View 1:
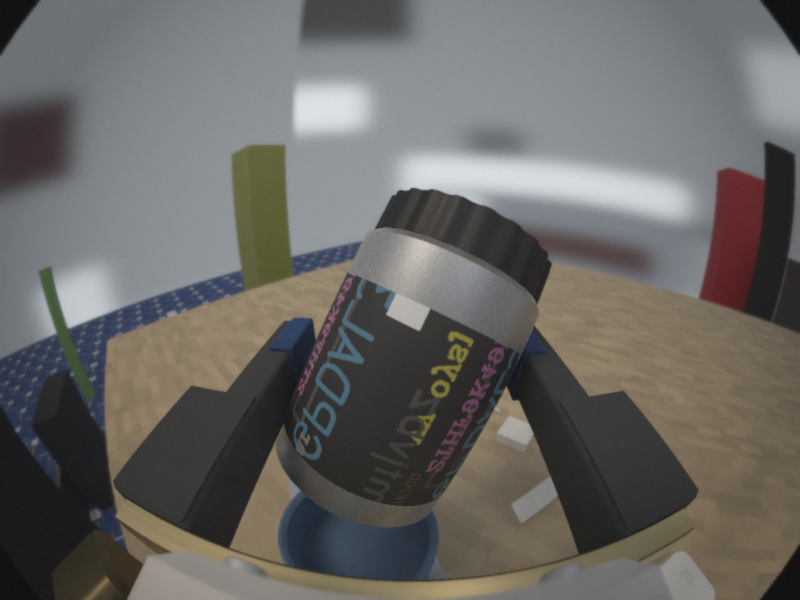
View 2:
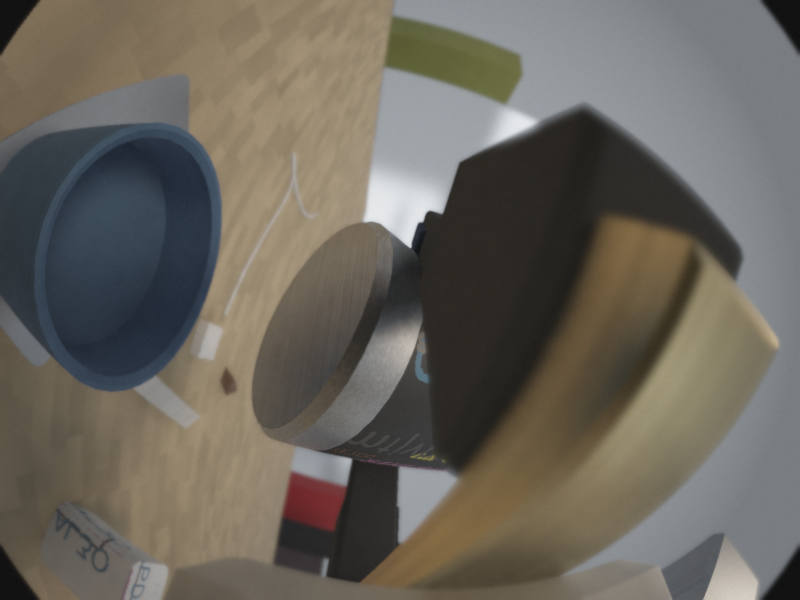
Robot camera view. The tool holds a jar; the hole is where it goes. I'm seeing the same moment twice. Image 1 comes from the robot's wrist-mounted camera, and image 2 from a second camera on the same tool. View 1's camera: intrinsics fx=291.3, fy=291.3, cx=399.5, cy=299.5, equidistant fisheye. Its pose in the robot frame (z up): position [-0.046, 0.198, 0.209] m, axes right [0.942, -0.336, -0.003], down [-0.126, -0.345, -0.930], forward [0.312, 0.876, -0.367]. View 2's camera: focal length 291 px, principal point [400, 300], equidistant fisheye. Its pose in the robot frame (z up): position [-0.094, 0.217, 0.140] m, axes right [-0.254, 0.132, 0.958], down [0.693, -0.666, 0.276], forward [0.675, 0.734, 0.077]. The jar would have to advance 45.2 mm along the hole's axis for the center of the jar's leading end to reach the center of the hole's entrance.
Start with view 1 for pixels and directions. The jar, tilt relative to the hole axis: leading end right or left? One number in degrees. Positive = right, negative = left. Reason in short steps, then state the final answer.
Leading end at [355, 468]
50 mm back along its center line: [420, 342]
If it were straight, that would be at [337, 347]
The difference has a component of 92.2 px right
At about 3.57 px/mm, that's 92.2 / 3.57 = 25.8 mm
Its rear end leans asin(25.8 / 50) = 31° that way, so its leading end points left
So: -31

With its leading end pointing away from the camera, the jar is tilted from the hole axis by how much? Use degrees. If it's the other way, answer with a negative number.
-14

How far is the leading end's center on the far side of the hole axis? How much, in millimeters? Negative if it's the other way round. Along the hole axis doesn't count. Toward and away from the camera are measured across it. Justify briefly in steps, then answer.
View 1: leading end at [355, 468], hole at [356, 531]
View 2: leading end at [300, 317], hole at [150, 263]
Let g be the gap along the axis, d the offset away from view 1's camera, and s the offset to the right in view 1
s ≈ 5.5 mm
In view 1 it looks 21.8 mm out along the axis: 0.41 g + 0.91 d - 0.04 s = 21.8
In view 2 it looks 37.0 mm out along the axis: 0.71 g + 0.47 d + 0.52 s = 37.0
Solving: g = 45.7 mm, d = 3.6 mm
So: +3.6
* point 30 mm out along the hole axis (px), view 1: [347, 501]
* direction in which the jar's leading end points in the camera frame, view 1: [-0.43, 0.90, -0.02]
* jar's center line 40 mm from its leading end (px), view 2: [411, 373]
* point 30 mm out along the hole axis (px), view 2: [235, 293]
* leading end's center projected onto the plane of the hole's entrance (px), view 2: [163, 270]
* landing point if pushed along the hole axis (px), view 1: [366, 521]

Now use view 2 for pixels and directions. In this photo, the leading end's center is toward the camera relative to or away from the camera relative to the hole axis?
away
